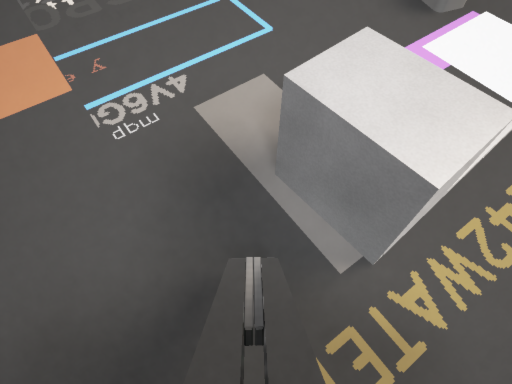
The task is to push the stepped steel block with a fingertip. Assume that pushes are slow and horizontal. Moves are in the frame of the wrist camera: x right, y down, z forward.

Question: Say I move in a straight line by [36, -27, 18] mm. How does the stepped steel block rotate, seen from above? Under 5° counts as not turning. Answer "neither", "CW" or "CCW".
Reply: neither

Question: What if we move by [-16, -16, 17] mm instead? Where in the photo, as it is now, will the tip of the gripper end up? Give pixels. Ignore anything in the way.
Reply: [209, 210]

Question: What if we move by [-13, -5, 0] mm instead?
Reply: [209, 248]

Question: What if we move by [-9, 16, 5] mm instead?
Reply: [225, 309]

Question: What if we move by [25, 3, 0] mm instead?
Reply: [336, 273]
